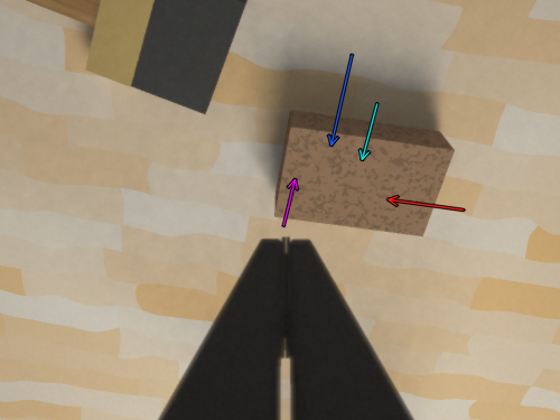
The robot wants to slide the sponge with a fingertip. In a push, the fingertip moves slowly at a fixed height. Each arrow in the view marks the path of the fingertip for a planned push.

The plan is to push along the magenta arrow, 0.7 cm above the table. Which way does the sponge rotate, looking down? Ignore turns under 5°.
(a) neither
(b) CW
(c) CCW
b
